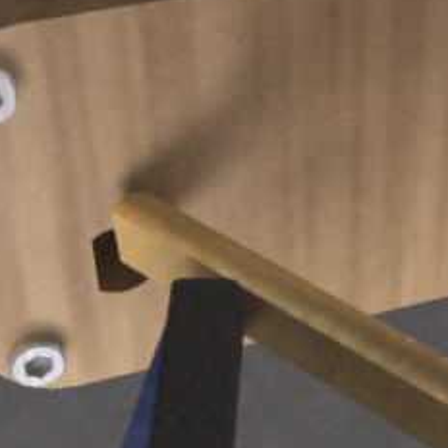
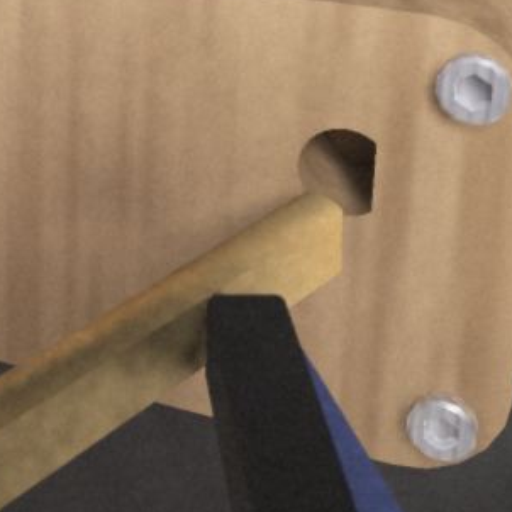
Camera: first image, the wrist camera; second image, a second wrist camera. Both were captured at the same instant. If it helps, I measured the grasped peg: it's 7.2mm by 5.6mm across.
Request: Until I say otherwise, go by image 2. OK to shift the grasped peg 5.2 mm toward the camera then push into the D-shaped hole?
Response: No. Swing the grasped peg's rear end 24° right and 11° toward the camera, pivoting on its tip. Then make that move, and push it straight in.

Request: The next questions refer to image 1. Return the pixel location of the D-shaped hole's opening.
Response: [120, 260]

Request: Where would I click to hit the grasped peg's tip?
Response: [132, 226]

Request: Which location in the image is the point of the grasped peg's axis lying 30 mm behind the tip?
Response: [359, 358]

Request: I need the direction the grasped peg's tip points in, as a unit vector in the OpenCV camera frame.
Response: [-0.73, -0.43, 0.53]

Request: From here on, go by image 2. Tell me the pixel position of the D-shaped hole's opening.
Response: [344, 172]

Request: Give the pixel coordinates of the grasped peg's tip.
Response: [322, 232]

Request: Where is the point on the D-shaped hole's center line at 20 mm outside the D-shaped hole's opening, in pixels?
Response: [300, 290]

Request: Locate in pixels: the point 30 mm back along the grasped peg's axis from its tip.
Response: [68, 396]

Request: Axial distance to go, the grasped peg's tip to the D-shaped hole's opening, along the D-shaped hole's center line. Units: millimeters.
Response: 1.7 mm

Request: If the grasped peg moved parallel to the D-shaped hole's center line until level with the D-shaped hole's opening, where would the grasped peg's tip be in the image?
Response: [325, 223]

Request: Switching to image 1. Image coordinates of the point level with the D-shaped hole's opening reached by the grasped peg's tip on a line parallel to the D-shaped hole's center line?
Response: [128, 216]
